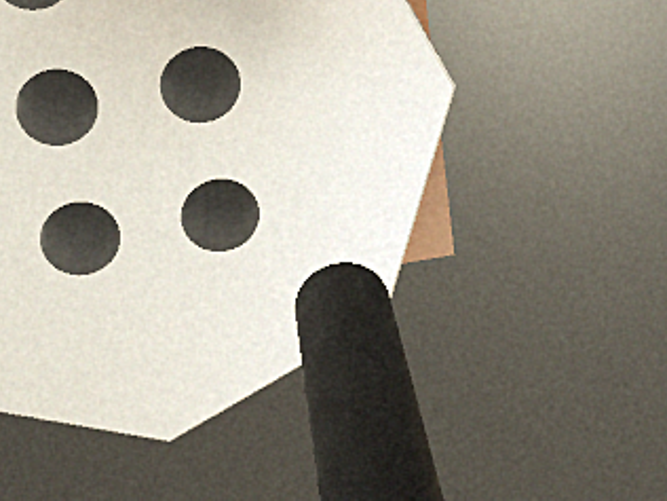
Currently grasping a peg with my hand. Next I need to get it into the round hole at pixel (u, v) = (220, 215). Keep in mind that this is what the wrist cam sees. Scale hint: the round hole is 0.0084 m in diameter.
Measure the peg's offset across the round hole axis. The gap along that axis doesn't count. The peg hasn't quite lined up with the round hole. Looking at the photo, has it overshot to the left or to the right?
It has overshot to the right.
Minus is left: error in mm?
10 mm
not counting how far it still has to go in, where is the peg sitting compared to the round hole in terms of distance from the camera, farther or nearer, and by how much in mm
nearer, 6 mm
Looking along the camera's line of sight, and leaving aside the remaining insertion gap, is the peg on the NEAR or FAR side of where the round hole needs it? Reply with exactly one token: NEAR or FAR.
NEAR
